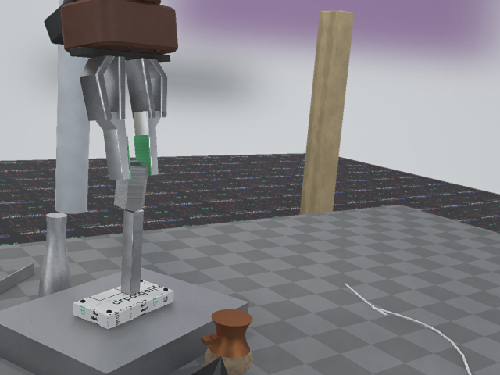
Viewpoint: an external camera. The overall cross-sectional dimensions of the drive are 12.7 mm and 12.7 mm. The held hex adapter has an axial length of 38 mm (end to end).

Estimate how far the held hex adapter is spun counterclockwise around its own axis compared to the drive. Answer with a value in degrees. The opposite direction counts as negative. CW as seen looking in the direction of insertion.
-29
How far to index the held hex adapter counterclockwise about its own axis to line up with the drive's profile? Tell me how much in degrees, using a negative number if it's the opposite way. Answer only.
29
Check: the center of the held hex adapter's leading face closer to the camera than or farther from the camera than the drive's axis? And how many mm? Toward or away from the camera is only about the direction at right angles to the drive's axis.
Hard to tell from this view: probably between 12 mm closer and 4 mm farther. I'd look again from closer, or from another side.
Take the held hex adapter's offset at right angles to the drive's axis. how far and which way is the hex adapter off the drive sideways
4 mm left
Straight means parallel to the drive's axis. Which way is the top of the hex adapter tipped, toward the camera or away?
toward
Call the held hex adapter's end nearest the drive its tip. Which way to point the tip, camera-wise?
Toward the camera.
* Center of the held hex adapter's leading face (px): (129, 205)
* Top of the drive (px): (133, 209)
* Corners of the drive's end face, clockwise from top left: (125, 209), (133, 207), (142, 209), (134, 211)
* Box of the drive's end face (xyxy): [125, 207, 142, 211]
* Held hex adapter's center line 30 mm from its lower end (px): (133, 172)
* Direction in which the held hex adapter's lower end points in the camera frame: [-0.16, 0.95, 0.25]
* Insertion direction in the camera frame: [-0.08, 0.98, 0.19]
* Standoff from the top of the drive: 4 mm
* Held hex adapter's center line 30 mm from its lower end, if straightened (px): (130, 171)
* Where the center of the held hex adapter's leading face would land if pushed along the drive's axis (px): (128, 209)
